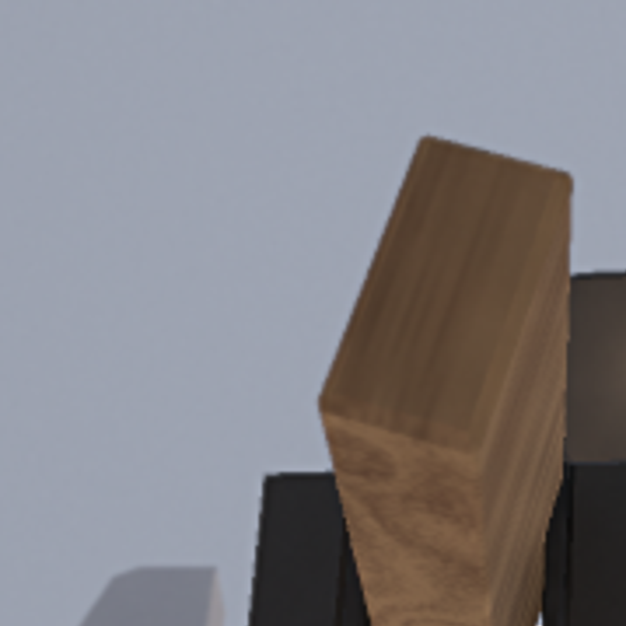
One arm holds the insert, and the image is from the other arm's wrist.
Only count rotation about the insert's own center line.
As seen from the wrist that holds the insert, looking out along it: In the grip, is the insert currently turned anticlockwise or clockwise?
Anticlockwise
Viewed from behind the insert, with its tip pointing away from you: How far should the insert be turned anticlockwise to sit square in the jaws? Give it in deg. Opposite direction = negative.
-15
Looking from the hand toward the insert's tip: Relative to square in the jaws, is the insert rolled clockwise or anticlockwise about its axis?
Anticlockwise
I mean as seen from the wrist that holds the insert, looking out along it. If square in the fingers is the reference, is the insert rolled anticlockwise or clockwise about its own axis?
Anticlockwise
